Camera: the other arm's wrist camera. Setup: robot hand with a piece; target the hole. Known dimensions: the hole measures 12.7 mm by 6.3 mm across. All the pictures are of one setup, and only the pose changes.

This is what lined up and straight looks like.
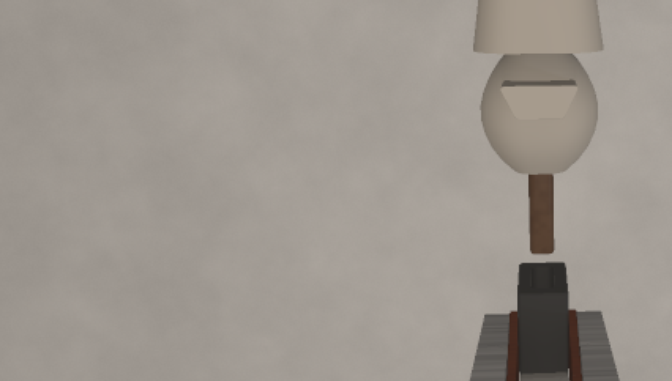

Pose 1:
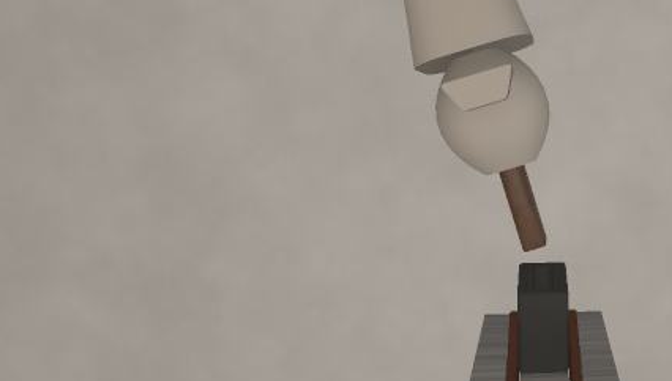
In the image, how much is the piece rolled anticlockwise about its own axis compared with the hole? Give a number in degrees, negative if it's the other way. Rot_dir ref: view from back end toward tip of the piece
0
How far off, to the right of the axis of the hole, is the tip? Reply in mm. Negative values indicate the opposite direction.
-1.6
